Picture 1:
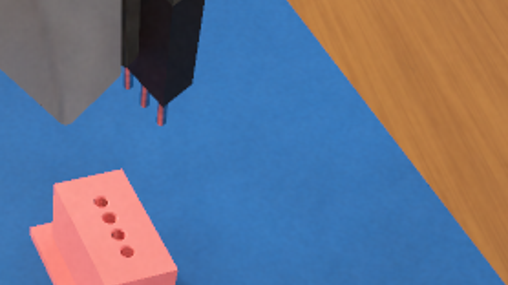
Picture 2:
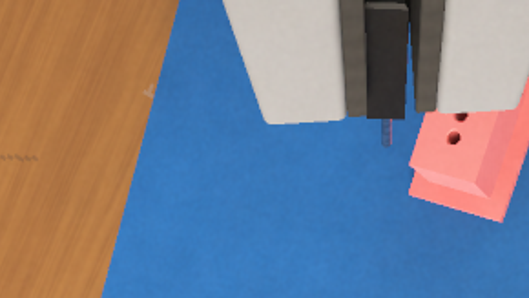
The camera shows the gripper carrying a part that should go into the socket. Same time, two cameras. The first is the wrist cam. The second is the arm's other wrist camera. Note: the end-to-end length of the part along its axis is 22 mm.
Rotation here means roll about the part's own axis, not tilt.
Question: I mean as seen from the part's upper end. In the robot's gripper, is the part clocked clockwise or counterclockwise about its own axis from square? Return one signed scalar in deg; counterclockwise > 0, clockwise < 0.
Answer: -6
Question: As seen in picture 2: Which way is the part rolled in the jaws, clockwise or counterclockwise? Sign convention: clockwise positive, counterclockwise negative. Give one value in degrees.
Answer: 6
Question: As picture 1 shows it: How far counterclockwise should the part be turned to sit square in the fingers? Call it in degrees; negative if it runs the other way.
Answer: 6
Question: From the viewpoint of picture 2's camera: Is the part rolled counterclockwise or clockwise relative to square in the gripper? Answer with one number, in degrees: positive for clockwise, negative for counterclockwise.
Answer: 6
